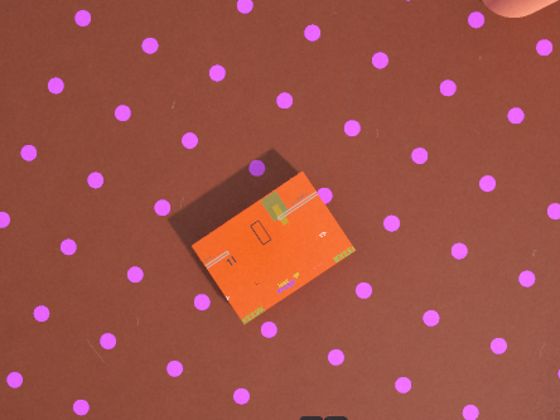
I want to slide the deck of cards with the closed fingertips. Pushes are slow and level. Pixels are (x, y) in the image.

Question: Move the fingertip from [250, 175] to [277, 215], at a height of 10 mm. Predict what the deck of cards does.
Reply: It slides, and turns clockwise by about 15° (seen from above).
